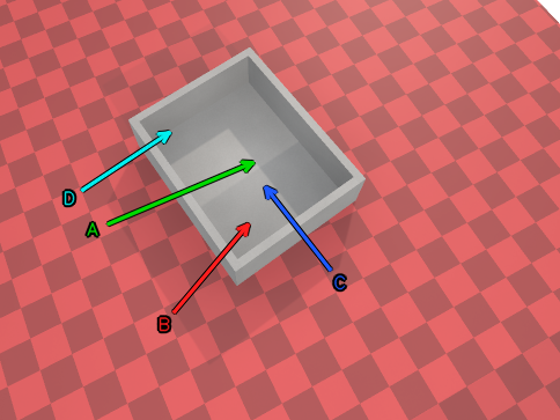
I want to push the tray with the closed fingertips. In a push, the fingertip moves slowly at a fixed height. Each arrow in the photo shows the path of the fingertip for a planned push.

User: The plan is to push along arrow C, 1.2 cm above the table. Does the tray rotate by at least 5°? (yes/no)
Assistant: no

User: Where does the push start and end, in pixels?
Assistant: From (330, 269) to (266, 187)
